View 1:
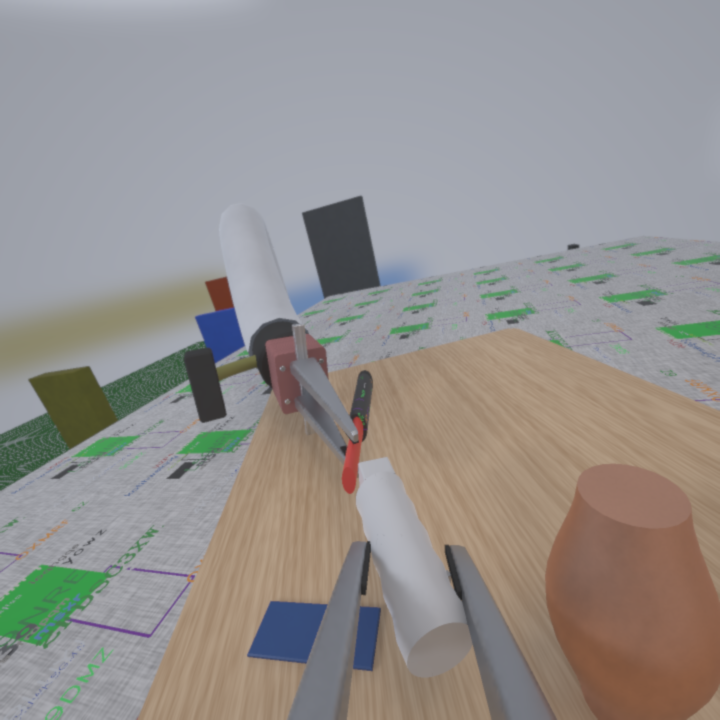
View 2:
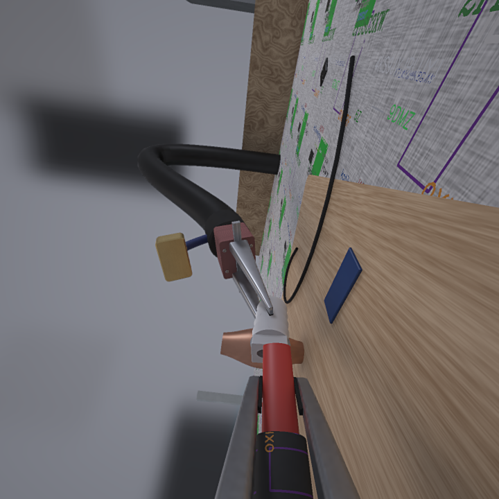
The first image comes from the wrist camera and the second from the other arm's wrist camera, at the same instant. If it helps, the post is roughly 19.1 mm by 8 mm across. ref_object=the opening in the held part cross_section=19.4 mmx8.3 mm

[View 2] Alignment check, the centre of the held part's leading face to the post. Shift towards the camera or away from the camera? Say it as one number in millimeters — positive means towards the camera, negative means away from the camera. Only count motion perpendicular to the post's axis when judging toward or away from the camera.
14
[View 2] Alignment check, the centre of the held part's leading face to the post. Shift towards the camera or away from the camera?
towards
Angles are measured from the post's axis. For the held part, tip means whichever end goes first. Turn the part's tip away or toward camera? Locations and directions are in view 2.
away
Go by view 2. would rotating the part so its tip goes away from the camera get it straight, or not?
yes
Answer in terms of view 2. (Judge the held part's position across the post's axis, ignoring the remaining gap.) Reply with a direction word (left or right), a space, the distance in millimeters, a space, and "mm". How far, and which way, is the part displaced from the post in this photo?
left 5 mm
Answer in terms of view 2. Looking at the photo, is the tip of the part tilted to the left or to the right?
To the left.
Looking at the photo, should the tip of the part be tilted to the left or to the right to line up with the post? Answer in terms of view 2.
To the right.
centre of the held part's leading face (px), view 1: (373, 479)
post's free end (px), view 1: (348, 480)
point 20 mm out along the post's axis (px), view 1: (344, 508)
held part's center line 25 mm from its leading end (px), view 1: (388, 516)
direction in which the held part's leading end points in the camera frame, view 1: [-0.24, -0.38, 0.89]
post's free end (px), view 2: (276, 346)
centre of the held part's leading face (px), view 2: (269, 354)
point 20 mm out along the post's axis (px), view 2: (275, 324)
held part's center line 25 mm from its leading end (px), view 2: (270, 335)
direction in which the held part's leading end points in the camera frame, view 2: [-0.12, 0.20, -0.97]
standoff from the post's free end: 4 mm
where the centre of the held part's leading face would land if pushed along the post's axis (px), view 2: (269, 359)
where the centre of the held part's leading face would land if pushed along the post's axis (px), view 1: (374, 474)
